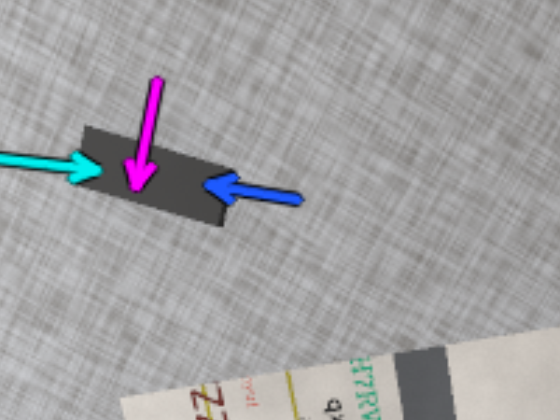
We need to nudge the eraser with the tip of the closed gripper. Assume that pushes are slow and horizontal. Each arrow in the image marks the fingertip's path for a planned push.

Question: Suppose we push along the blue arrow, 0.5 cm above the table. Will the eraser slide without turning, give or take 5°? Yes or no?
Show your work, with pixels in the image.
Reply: The push goes from (297, 199) to (209, 185).
In the image, it goes mostly left.
The center of mass is at (156, 177).
The push's line passes through the center of mass.
Pushing left, through the center of mass, slides it with almost no turn.
Answer: Yes
